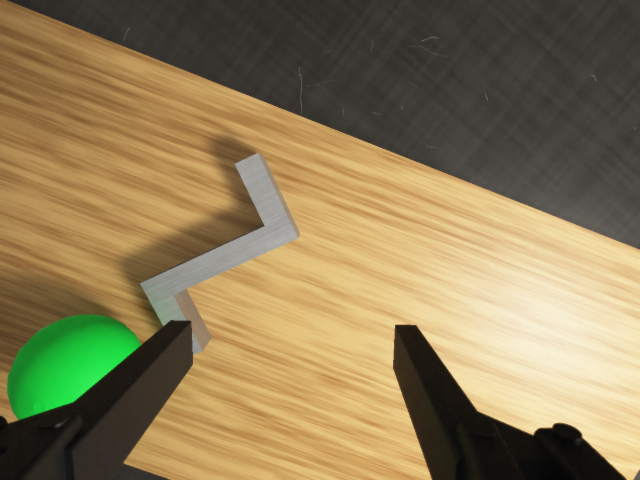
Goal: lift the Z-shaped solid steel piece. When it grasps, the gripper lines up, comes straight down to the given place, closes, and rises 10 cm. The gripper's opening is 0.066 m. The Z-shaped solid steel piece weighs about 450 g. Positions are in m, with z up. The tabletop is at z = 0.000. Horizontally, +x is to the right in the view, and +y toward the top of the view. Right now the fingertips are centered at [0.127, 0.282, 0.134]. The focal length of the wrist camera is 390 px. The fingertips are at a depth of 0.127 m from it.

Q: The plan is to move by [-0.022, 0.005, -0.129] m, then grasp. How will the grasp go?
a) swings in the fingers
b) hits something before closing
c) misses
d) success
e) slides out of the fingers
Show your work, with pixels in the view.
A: Open fingertips: [224, 251] and [325, 253]
Their height above the table: 0.006 m
Way in: a finger hits the Z-shaped solid steel piece at [218, 268].
Answer: b

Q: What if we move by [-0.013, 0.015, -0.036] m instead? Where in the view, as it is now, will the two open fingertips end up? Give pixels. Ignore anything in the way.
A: [188, 271] and [348, 273]

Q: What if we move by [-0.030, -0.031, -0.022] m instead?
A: [141, 392] and [307, 395]

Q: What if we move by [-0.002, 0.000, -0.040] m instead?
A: [220, 303] and [373, 306]

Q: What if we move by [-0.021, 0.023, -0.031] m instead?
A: [163, 255] and [329, 258]

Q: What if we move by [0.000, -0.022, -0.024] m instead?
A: [215, 370] and [381, 373]

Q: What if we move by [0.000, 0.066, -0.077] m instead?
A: [237, 151] and [371, 152]
